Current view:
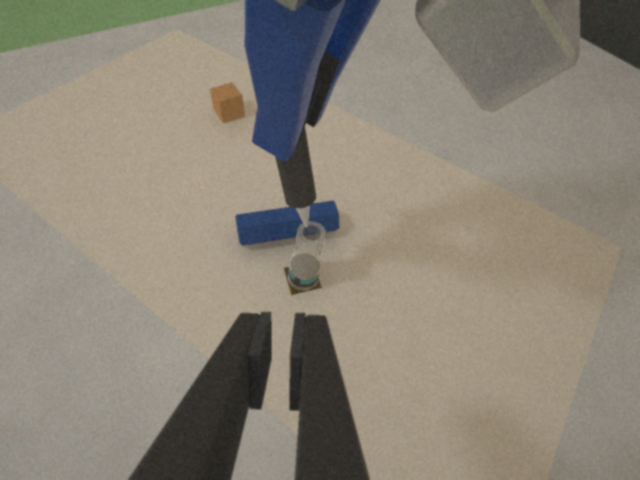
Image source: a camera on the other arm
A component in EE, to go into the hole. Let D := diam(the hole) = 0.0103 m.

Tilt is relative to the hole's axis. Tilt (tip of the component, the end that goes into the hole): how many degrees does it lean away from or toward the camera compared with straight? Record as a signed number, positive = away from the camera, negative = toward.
-9°
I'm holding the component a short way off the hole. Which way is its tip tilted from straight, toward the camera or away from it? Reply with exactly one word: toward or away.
toward
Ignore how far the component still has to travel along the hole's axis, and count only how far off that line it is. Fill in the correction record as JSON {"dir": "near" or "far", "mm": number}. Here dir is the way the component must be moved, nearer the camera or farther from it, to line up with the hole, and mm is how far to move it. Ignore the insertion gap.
{"dir": "near", "mm": 3}
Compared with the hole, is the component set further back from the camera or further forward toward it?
Further back
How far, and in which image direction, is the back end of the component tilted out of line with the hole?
16° to the left
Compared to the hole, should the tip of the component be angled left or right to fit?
Left.
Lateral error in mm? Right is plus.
-3 mm
